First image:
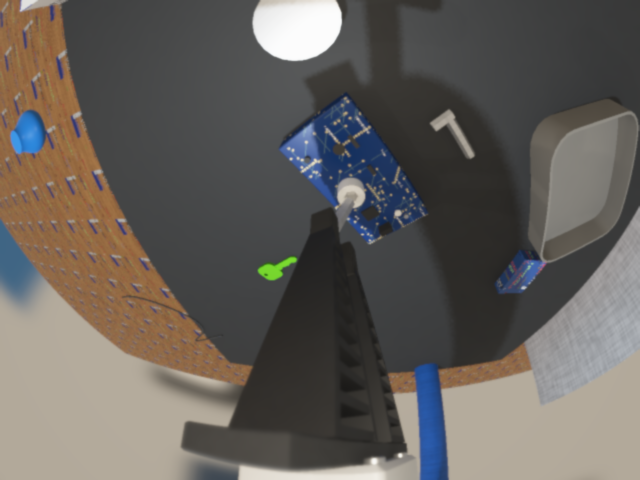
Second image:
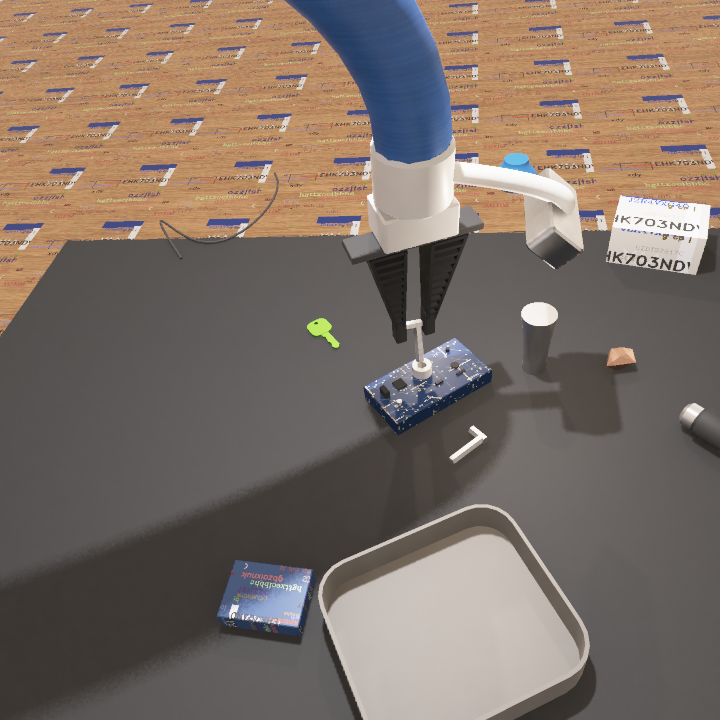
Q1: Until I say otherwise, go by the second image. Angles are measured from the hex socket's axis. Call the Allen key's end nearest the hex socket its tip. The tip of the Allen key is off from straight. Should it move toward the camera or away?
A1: away
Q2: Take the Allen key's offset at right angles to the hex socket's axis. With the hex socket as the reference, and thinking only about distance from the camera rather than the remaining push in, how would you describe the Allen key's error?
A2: Further from the camera than the target
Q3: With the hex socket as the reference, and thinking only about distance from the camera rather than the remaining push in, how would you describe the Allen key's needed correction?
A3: Closer to the camera
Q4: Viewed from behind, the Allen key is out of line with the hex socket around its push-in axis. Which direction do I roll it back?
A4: Counterclockwise
